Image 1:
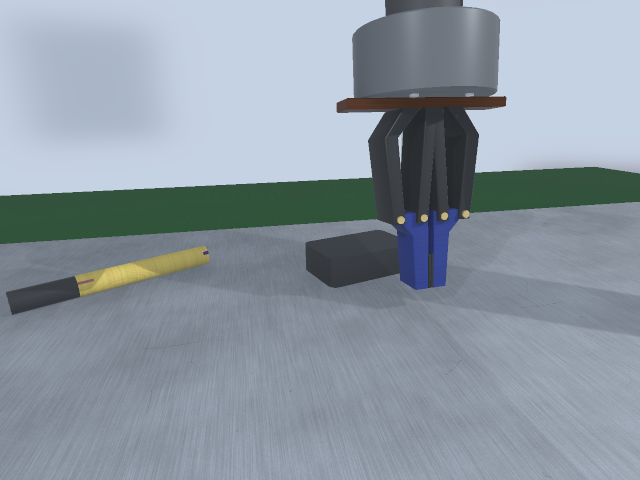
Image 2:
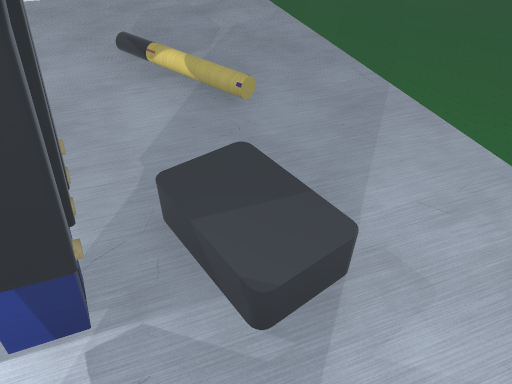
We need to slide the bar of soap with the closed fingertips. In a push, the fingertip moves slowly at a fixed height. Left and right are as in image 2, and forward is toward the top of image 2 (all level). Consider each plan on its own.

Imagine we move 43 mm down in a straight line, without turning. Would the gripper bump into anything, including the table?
Yes

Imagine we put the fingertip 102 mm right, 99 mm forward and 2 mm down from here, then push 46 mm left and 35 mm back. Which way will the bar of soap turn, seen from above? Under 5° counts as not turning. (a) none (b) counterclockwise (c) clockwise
b

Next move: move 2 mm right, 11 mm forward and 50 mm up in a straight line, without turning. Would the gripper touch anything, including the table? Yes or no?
No

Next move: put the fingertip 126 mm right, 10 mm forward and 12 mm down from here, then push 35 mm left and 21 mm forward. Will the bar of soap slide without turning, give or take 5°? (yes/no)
yes

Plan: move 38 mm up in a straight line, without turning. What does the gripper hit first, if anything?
Nothing

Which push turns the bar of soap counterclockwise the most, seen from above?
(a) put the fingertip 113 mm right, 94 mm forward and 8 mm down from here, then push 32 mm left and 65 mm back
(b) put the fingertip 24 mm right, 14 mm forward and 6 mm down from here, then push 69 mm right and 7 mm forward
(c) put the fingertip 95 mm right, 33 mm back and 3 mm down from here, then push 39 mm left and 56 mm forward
(b)

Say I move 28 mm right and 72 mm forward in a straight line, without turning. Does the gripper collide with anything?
Yes

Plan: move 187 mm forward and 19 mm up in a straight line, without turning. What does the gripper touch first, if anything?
Nothing
